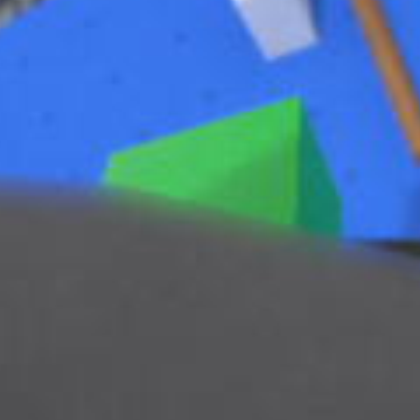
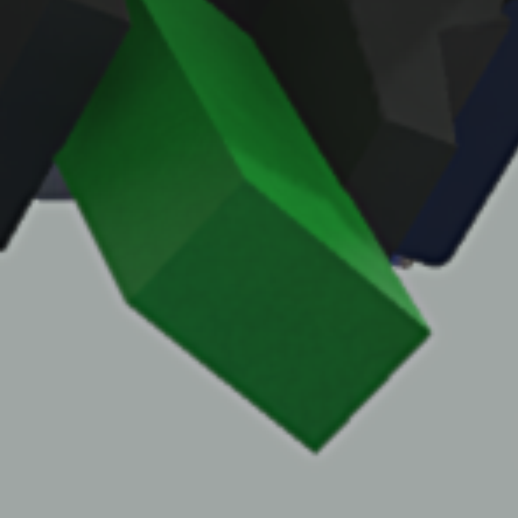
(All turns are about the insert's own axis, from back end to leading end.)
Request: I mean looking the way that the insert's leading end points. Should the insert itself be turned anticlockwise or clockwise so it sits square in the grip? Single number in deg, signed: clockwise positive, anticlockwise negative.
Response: +18

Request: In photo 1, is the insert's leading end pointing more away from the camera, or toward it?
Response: away

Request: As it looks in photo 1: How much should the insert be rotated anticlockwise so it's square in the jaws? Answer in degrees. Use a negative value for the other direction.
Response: -18
